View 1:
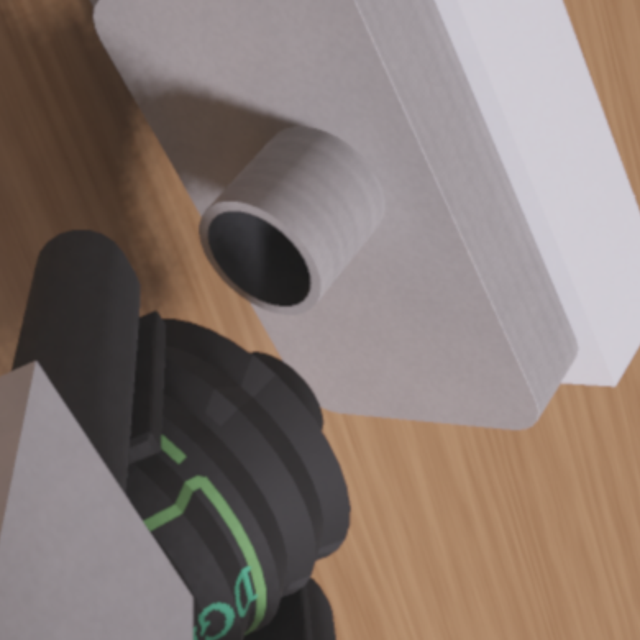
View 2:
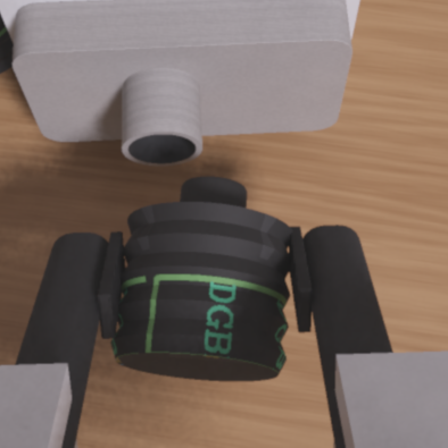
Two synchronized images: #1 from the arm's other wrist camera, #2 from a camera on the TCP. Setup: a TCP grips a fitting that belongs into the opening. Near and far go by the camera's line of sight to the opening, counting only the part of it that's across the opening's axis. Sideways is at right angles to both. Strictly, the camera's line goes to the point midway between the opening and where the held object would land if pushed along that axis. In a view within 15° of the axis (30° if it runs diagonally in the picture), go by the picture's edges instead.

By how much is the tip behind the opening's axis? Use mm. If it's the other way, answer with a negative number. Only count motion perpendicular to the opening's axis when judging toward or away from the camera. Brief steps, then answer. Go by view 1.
View 1: tip at (278, 397), opening at (258, 259)
View 2: tip at (214, 187), opening at (162, 149)
Let g be the gap along the axis, d the offset away from view 1's camera, and s the offset to the right in view 1
s ≈ 12.1 mm
In view 1 it looks 10.5 mm out along the axis: 0.82 g + 0.57 d - 0.03 s = 10.5
In view 2 it looks 10.5 mm across the axis (right is positive): 0.63 d + 0.77 s = 10.5
Solving: g = 11.9 mm, d = 1.9 mm
Answer: 1.9
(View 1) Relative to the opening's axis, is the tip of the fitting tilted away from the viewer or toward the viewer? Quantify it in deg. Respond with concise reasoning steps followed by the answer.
Tip at (278, 397)
20 mm back along its center line: (163, 504)
If it were straight, that would be at (180, 524)
The difference has a component of 2.5 px toward the viewer
At about 3.8 px/mm, that's 2.5 / 3.8 = 0.7 mm
Its rear end leans asin(0.7 / 20) = 2° that way, so its tip points away from the viewer
Answer: Away, 2°
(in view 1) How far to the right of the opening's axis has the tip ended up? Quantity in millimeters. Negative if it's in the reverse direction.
12.1
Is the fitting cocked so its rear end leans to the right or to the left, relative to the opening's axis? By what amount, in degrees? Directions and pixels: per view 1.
Left, 8°
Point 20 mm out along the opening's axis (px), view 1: (161, 372)
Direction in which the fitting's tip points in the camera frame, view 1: [0.65, -0.55, 0.52]
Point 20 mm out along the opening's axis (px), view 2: (163, 237)
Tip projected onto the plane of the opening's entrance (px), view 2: (212, 135)
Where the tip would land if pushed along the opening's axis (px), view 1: (331, 330)
